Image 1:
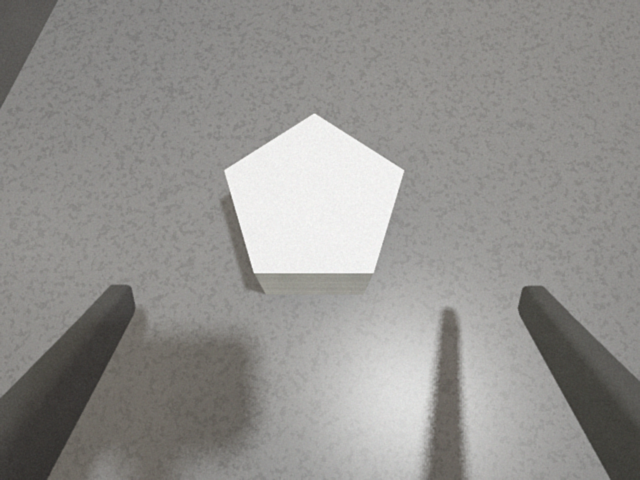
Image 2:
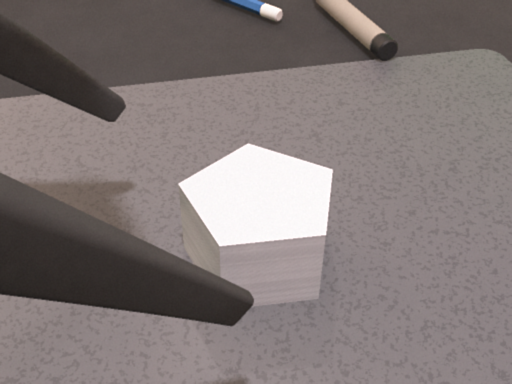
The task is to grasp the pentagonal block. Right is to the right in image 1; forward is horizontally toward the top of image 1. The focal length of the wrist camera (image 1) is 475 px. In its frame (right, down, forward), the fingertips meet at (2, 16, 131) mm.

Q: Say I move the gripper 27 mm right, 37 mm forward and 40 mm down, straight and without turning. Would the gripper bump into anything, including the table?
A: Yes

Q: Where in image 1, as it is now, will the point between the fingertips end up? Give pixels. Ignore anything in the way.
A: (395, 221)

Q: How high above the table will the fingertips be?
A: 11 mm
